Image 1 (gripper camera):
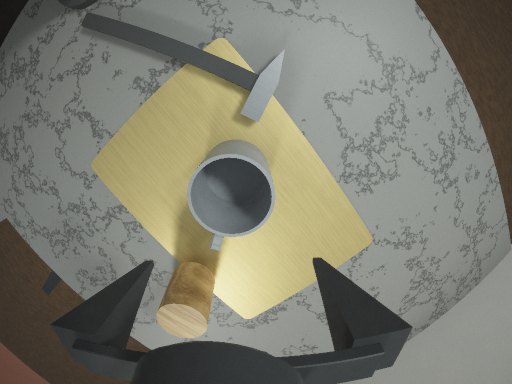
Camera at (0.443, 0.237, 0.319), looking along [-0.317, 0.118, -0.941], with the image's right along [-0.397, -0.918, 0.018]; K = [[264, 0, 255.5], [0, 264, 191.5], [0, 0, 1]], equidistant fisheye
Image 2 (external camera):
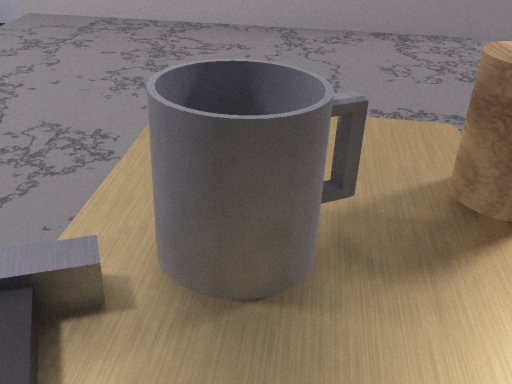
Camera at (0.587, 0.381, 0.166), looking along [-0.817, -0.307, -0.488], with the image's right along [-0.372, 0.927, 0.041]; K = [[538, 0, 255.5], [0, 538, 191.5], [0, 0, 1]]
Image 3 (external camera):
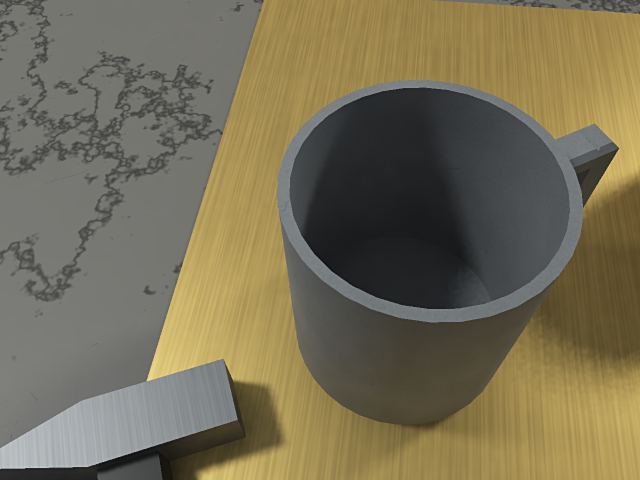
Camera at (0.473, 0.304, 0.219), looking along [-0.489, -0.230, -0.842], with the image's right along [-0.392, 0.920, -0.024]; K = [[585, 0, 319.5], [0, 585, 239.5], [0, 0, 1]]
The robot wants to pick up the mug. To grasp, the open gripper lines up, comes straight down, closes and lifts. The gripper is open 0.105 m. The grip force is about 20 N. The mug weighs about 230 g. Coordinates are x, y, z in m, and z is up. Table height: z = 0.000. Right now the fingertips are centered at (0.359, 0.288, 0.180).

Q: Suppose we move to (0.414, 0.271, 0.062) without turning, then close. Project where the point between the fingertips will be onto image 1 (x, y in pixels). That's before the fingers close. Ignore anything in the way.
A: (231, 142)

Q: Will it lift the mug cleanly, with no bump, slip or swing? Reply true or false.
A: false
